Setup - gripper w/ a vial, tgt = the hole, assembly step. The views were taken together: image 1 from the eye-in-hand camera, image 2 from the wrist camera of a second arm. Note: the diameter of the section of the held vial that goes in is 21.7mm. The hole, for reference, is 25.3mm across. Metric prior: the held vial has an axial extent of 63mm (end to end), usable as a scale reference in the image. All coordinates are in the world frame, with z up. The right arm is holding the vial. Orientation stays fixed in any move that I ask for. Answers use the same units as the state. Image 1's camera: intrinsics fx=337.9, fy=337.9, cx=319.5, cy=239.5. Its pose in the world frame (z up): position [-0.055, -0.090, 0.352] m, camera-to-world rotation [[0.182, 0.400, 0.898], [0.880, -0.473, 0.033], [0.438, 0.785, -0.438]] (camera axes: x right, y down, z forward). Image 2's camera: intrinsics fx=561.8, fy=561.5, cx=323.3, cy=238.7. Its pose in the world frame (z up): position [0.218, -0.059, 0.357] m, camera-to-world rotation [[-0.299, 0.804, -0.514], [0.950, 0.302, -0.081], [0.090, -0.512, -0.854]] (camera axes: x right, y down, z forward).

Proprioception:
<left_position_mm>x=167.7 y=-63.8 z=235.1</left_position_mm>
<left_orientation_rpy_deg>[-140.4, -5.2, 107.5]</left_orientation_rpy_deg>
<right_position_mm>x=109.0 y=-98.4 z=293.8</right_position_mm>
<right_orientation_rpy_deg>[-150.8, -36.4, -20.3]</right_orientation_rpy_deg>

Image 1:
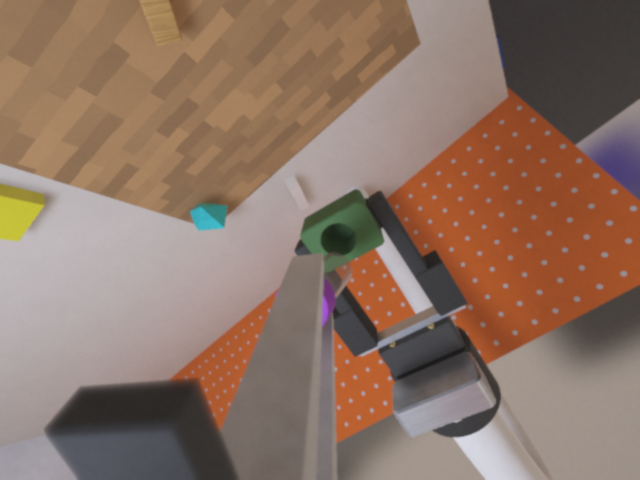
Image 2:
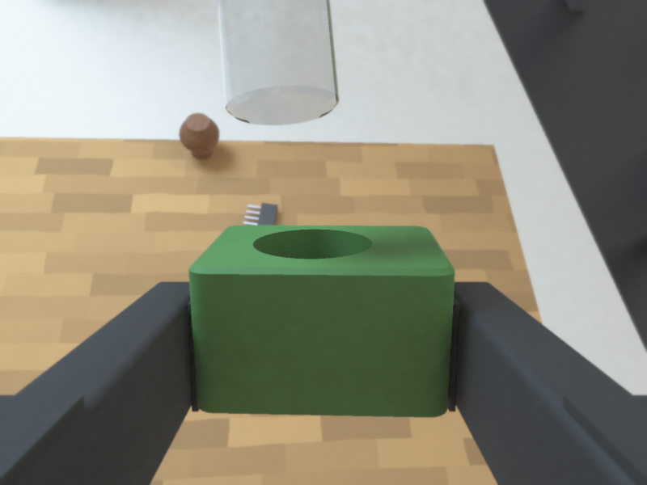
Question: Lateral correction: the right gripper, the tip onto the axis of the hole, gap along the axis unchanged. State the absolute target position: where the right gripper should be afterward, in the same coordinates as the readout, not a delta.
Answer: x=103.8 y=-94.1 z=290.6
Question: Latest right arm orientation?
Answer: [-150.8, -36.4, -20.3]
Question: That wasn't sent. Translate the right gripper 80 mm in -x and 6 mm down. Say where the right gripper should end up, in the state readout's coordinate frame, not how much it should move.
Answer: x=29.0 y=-98.4 z=287.8
